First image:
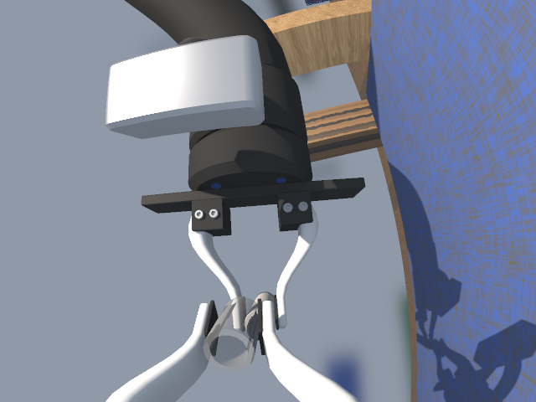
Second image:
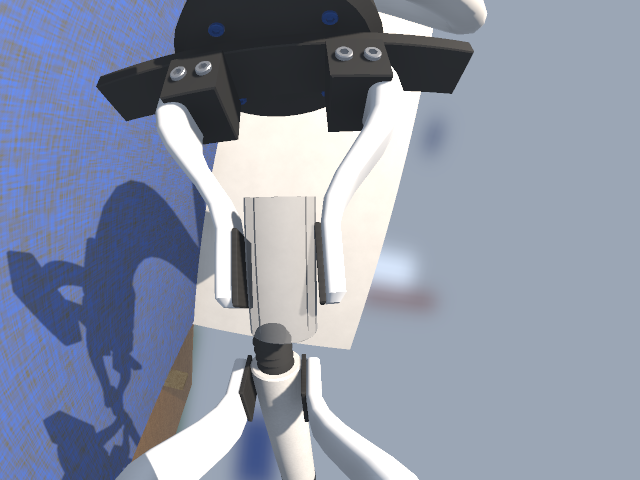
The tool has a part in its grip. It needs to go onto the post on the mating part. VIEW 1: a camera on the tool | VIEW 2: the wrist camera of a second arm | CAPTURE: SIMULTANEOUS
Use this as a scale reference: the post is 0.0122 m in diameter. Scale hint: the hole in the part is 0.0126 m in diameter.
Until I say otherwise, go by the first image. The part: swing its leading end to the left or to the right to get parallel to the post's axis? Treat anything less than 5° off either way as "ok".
ok
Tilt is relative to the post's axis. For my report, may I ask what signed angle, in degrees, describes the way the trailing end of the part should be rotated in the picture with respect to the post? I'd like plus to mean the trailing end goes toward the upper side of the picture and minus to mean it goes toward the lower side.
+11°
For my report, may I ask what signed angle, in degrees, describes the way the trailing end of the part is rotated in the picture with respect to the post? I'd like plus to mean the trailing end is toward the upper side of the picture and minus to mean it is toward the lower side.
-11°
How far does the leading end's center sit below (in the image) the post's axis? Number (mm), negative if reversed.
-9.9
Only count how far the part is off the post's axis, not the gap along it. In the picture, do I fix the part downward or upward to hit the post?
Fix it downward in the picture.
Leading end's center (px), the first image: (243, 314)
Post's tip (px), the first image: (258, 330)
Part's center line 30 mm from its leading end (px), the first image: (230, 346)
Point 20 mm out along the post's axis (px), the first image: (255, 343)
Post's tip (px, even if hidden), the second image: (270, 331)
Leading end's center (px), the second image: (284, 329)
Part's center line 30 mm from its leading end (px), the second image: (279, 211)
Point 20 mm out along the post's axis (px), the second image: (262, 272)
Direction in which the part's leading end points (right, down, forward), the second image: [0.01, 0.99, 0.13]
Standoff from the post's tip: 8.1 mm
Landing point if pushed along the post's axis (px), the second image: (287, 353)
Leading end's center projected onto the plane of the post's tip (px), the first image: (245, 310)
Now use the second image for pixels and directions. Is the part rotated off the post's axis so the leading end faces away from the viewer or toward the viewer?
Toward
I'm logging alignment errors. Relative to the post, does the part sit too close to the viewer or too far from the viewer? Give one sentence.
It sits too close to the viewer.
